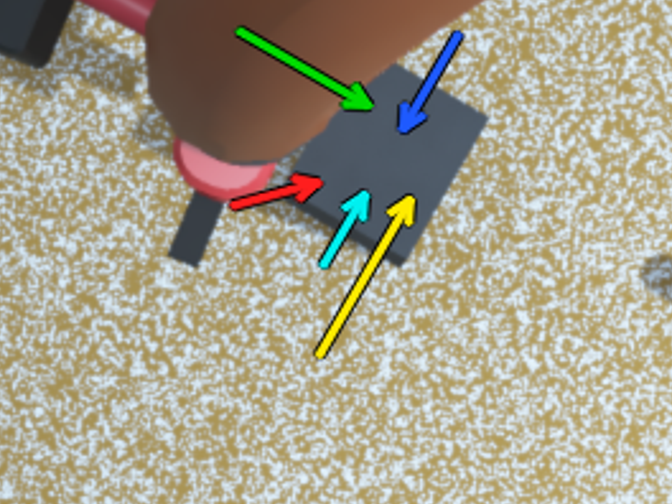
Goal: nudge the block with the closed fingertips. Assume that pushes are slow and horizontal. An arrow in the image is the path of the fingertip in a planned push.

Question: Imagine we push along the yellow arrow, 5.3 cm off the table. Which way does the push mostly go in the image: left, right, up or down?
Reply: up

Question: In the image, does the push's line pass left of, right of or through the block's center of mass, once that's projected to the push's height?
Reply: Right of it

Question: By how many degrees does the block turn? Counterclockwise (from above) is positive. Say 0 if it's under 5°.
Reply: 19
